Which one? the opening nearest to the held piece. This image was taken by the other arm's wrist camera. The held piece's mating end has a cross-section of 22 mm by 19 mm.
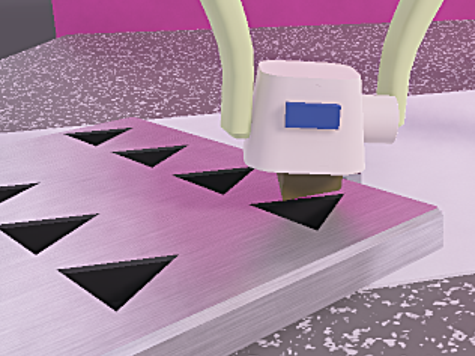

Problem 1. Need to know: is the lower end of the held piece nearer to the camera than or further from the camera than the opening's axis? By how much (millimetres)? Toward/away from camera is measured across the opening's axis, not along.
6 mm further
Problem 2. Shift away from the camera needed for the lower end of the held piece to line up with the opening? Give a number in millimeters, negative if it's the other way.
-6
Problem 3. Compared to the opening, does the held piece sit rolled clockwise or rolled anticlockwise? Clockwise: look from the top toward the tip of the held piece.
clockwise
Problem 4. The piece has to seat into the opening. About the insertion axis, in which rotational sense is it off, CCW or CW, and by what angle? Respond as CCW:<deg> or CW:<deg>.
CW:37
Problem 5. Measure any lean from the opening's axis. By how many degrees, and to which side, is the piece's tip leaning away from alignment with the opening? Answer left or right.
6 degrees, left
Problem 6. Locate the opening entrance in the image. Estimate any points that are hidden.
[303, 208]
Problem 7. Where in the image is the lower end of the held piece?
[299, 189]
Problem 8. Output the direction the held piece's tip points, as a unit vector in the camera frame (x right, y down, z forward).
[-0.07, 0.96, 0.27]
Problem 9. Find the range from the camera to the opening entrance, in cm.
21.3 cm
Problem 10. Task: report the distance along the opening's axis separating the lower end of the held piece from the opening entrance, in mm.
4
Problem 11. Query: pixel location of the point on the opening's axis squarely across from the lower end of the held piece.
[302, 196]
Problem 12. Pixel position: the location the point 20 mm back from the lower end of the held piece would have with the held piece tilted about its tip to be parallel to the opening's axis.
[297, 125]
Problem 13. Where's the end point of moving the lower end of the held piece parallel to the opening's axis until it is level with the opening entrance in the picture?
[300, 201]
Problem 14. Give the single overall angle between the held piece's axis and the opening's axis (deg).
6
